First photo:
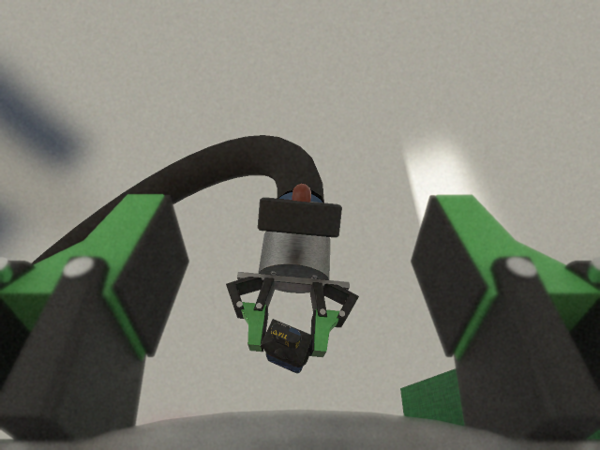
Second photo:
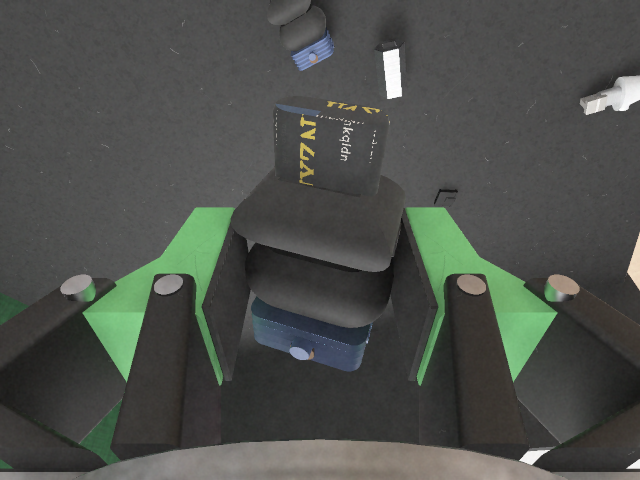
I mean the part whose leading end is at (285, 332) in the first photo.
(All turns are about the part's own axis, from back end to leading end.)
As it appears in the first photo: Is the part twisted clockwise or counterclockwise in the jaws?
Clockwise
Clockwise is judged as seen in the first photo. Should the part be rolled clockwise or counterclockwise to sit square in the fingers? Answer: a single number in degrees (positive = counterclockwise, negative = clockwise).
18
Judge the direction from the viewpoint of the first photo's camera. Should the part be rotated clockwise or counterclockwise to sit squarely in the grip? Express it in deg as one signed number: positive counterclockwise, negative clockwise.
18
